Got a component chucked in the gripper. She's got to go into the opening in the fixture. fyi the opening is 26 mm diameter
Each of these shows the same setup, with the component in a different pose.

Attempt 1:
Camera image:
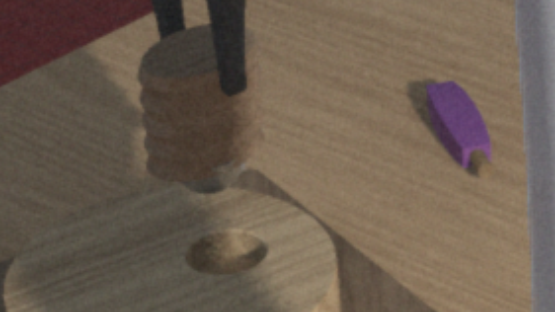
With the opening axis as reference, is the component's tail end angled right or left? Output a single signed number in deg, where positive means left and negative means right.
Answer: -3
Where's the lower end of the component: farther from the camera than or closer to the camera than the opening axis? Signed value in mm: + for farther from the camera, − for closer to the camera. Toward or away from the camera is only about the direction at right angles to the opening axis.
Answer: 4.5
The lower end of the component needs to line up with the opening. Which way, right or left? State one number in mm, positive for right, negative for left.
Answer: 2.6
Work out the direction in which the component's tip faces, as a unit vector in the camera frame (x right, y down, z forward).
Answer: [-0.09, 0.69, 0.72]
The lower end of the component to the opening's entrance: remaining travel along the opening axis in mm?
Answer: 25.7 mm

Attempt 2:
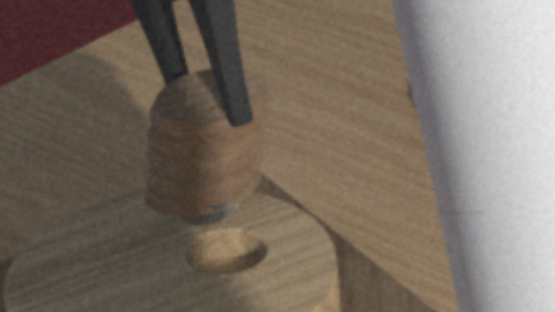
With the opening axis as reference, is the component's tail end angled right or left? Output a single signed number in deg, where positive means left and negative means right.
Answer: -9
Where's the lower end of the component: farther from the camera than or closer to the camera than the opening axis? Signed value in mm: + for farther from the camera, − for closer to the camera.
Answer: 12.0
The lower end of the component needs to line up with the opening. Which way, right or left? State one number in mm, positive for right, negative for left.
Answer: 6.2
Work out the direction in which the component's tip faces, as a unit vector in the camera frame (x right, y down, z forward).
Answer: [-0.21, 0.63, 0.75]
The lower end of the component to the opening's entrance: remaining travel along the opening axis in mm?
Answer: 10.0 mm

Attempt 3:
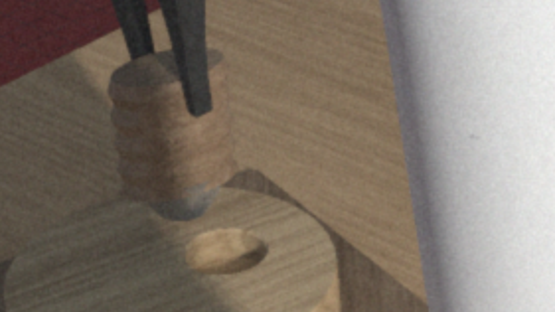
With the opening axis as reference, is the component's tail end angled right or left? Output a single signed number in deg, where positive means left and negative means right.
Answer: -2
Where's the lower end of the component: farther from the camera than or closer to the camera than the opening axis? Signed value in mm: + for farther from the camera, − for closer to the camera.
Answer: 7.5
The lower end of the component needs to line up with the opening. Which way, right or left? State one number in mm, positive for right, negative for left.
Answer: 11.8
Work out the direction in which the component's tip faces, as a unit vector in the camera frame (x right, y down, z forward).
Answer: [-0.02, 0.83, 0.56]
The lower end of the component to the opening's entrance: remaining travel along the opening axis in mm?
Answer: 13.3 mm

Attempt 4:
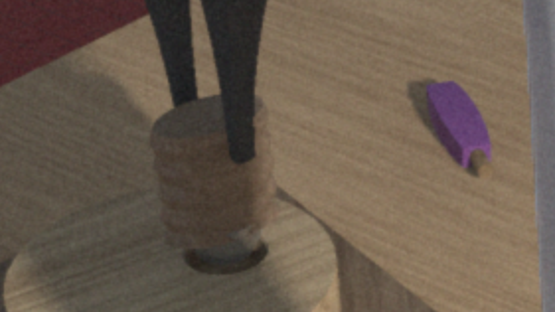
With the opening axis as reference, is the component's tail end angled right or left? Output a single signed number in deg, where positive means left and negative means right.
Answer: 0
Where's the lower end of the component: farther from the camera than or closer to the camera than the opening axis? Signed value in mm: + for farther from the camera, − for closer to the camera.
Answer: 0.0
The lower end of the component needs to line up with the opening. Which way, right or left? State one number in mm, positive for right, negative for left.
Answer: 0.0
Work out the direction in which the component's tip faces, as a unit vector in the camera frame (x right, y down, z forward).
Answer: [0.00, 0.81, 0.59]
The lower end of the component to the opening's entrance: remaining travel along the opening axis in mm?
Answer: 0.1 mm

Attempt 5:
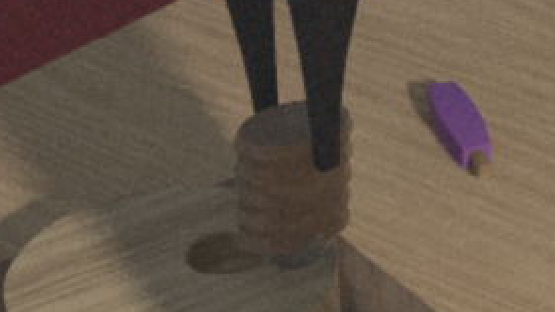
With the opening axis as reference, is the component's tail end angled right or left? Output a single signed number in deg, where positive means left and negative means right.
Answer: -5
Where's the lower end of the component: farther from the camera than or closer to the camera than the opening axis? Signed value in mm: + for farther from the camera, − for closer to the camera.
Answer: -7.2
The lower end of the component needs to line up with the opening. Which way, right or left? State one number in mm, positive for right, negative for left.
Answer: -21.1
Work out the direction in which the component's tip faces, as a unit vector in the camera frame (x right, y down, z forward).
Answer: [-0.11, 0.77, 0.63]
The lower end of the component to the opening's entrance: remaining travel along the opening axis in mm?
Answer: 1.1 mm

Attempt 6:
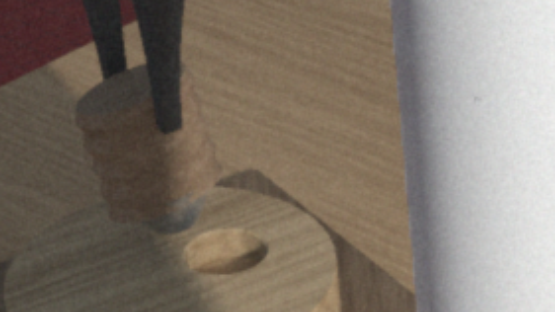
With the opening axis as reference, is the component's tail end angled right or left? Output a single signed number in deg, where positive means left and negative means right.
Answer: 8
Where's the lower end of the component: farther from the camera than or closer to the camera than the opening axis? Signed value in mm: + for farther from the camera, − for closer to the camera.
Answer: 8.5
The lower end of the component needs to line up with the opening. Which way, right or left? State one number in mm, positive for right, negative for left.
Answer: 14.6
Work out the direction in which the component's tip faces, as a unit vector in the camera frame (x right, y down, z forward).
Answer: [0.14, 0.77, 0.62]
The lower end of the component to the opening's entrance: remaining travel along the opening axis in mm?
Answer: 9.0 mm

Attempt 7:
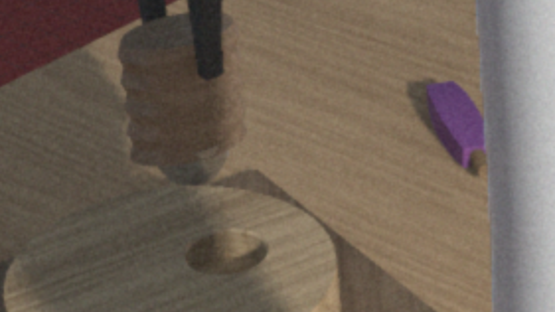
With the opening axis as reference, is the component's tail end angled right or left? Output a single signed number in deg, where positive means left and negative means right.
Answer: -1
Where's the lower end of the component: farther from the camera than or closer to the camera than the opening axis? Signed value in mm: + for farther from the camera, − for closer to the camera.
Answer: 13.8
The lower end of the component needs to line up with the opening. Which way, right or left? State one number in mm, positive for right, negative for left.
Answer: 7.2
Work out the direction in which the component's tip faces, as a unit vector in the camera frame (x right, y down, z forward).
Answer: [-0.02, 0.83, 0.56]
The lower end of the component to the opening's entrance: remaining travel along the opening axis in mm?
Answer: 22.2 mm

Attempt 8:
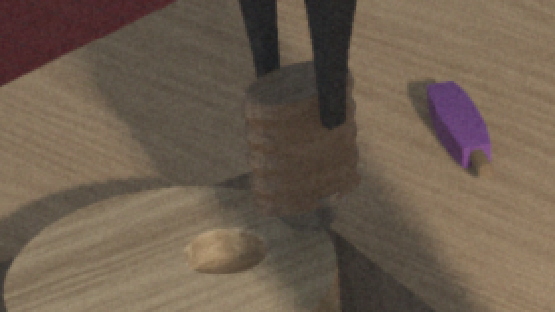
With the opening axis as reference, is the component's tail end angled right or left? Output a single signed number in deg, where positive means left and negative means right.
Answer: 0
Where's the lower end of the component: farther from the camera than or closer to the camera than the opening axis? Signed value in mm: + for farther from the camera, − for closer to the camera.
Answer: 6.3
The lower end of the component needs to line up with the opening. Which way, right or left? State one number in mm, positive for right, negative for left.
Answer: -28.1
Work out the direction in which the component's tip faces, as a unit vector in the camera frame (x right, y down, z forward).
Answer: [0.00, 0.81, 0.59]
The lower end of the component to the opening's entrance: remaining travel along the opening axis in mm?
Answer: 5.4 mm
